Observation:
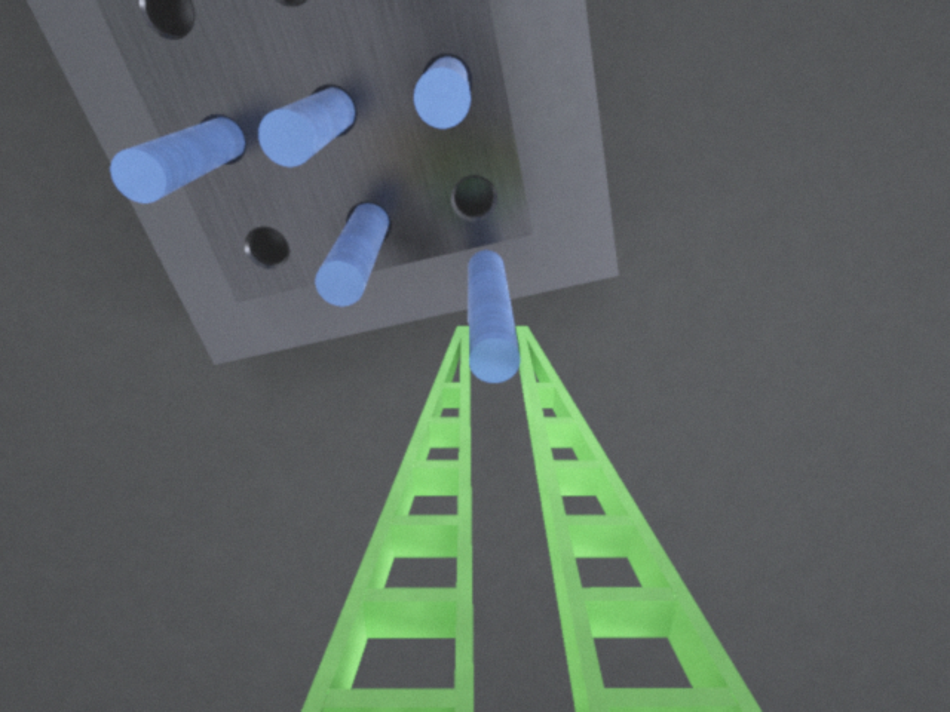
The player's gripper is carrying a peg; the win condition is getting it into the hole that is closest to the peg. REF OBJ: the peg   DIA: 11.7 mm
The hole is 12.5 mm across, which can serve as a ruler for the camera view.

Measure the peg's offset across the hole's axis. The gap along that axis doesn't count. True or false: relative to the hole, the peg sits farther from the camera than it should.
True
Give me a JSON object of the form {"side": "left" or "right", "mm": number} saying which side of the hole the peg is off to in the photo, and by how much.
{"side": "right", "mm": 1}
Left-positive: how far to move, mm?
1 mm
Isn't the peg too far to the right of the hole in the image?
Yes
